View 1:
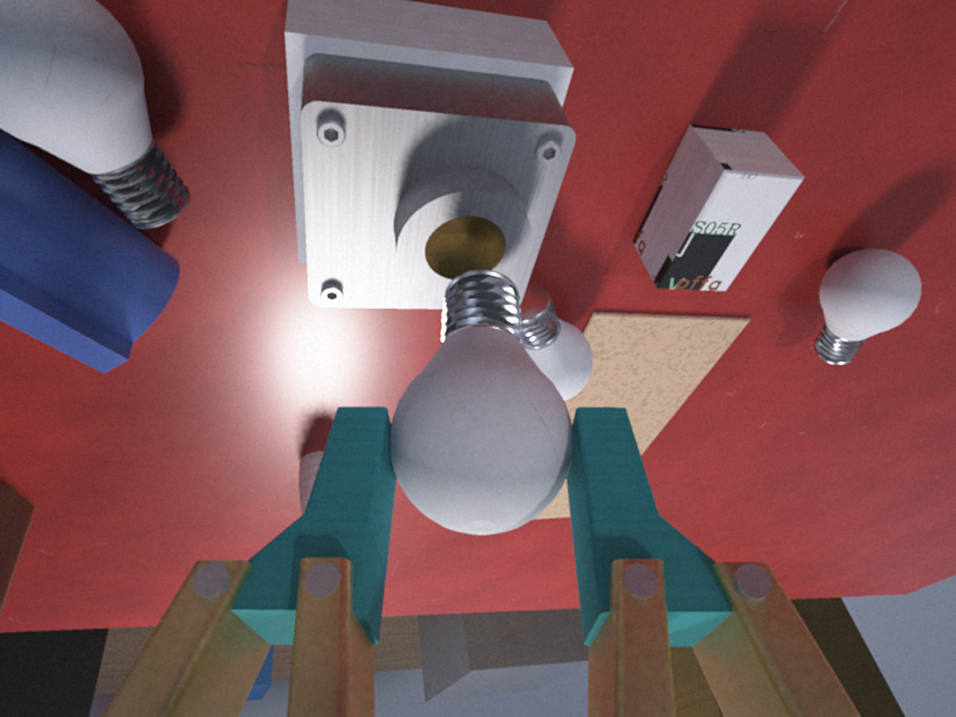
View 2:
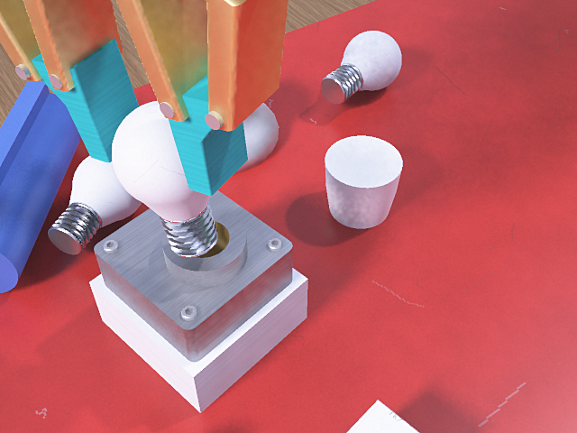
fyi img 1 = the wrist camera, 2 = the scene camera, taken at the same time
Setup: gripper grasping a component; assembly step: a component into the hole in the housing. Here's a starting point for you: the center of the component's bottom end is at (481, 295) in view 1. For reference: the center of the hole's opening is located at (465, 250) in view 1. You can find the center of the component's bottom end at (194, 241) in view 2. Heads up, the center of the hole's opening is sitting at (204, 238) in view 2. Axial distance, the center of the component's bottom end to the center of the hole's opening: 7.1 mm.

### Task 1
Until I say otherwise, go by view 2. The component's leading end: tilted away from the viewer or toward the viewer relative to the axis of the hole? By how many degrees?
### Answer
Toward, 7°
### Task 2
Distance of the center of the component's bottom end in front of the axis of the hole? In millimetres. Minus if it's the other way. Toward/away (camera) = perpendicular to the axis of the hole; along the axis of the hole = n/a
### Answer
7
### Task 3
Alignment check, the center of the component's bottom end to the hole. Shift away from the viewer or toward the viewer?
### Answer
Away
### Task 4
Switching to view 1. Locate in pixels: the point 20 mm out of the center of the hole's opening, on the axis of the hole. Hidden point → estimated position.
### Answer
(480, 315)
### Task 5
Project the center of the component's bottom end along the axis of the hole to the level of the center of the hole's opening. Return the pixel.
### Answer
(476, 274)
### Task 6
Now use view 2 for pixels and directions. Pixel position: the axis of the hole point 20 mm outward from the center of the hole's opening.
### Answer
(198, 198)
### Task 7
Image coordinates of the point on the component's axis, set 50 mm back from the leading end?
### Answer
(155, 119)
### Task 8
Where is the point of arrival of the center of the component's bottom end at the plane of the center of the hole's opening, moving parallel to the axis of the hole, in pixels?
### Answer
(196, 254)
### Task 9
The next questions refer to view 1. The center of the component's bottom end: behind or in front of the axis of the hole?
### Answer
Behind
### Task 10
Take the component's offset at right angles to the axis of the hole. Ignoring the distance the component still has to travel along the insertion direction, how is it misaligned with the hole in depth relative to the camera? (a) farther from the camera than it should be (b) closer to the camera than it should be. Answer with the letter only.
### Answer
a
